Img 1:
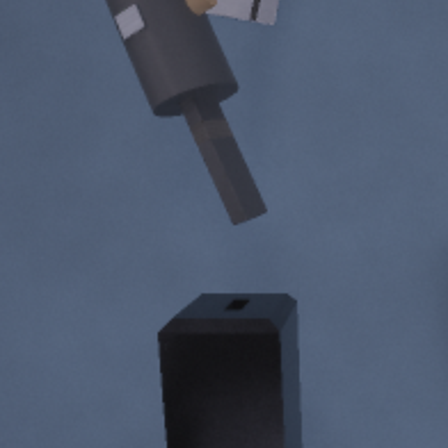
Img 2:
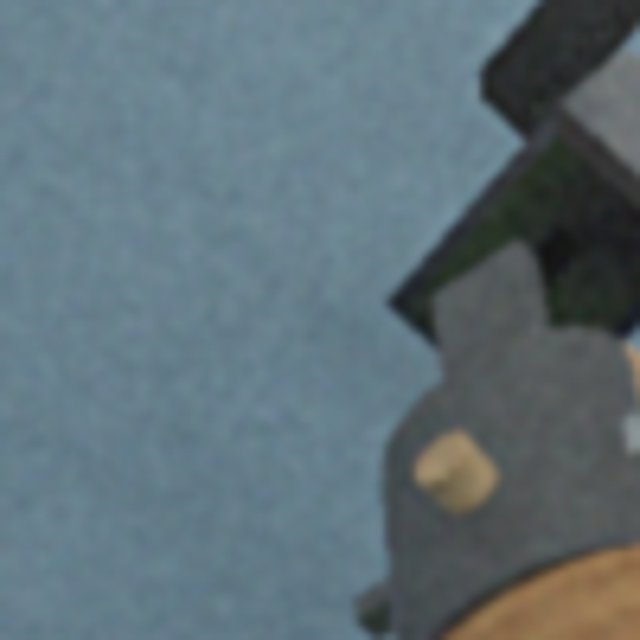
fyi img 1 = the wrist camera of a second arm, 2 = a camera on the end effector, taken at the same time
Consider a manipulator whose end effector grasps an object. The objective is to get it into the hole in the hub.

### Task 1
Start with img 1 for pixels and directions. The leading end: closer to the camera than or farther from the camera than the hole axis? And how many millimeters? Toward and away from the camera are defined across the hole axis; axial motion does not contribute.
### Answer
Closer, 2 mm
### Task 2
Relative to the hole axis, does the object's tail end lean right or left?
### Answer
Left
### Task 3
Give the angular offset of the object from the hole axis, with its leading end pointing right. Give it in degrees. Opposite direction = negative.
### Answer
23
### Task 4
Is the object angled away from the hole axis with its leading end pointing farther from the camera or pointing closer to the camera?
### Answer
Closer
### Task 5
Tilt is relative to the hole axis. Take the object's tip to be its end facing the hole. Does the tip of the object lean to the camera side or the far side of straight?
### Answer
It leans to the camera side, by 7°.
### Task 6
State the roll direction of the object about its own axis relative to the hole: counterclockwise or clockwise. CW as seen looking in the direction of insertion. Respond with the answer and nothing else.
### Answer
Clockwise
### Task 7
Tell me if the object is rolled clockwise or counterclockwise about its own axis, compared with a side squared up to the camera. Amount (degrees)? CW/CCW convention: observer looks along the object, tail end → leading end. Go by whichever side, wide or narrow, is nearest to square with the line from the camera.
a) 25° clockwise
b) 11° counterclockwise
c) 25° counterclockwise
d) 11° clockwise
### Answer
a
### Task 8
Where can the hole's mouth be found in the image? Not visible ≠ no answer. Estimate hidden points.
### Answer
(236, 304)
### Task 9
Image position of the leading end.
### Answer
(251, 218)
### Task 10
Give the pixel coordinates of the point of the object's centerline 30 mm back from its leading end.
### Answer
(169, 35)
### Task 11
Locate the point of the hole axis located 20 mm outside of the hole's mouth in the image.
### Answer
(232, 169)
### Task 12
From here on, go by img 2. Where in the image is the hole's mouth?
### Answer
(536, 276)
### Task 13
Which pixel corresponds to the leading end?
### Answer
(484, 278)
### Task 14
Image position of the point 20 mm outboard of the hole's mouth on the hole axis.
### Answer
(481, 340)
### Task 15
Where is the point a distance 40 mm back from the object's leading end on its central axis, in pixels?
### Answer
(537, 622)
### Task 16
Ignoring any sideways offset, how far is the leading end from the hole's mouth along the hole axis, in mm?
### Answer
13 mm
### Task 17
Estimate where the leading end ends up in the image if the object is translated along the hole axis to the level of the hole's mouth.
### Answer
(519, 241)
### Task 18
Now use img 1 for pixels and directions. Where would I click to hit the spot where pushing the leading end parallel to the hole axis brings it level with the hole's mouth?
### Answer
(254, 306)
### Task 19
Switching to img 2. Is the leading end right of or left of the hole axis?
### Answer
Left
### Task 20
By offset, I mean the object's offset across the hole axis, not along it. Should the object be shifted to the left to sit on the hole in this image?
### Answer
No
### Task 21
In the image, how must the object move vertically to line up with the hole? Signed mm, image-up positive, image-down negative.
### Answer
-3 mm
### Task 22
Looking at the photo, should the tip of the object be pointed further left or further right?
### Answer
It should be pointed further right.
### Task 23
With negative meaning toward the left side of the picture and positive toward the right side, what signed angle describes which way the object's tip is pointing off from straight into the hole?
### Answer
-16°
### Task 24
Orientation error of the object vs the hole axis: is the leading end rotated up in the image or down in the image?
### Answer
Up
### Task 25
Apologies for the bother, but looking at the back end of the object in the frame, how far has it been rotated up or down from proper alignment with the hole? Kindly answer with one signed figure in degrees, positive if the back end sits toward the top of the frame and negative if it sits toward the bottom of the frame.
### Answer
-18°
